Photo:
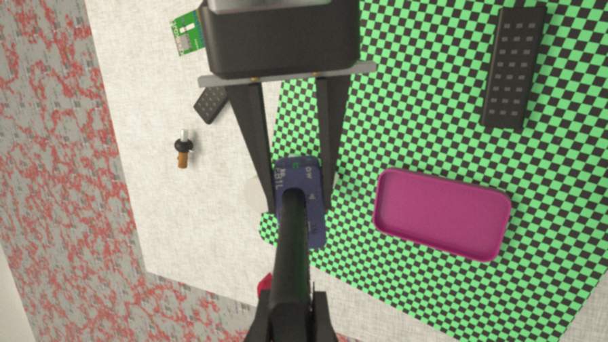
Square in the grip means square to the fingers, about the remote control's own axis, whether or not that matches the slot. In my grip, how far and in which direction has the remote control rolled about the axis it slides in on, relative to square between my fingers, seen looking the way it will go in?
7° counterclockwise
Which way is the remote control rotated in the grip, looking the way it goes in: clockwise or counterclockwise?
counterclockwise
